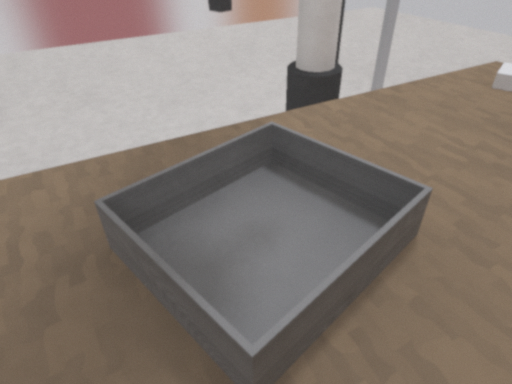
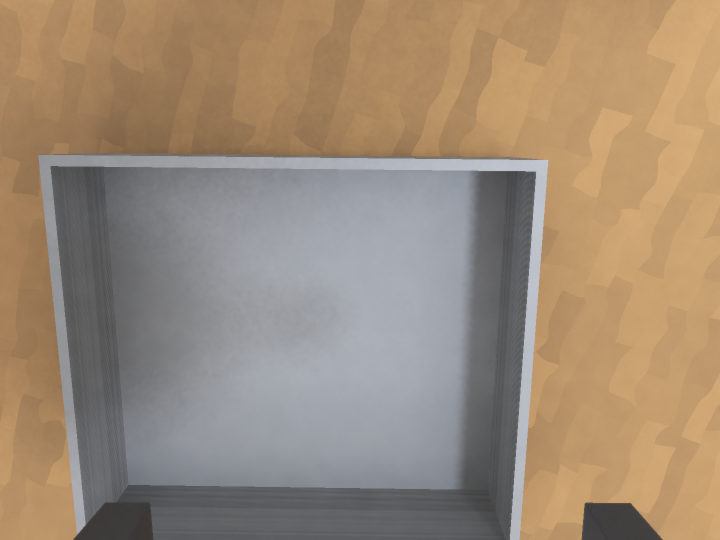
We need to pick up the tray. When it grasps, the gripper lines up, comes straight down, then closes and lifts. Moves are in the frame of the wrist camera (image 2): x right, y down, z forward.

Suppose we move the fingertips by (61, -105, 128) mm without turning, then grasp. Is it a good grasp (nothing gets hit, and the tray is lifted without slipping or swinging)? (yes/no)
no

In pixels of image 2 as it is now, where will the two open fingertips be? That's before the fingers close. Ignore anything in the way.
(418, 124) and (614, 123)

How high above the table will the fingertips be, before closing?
19 mm

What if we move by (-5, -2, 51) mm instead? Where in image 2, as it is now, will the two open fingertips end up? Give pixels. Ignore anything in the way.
(202, 434) and (493, 434)
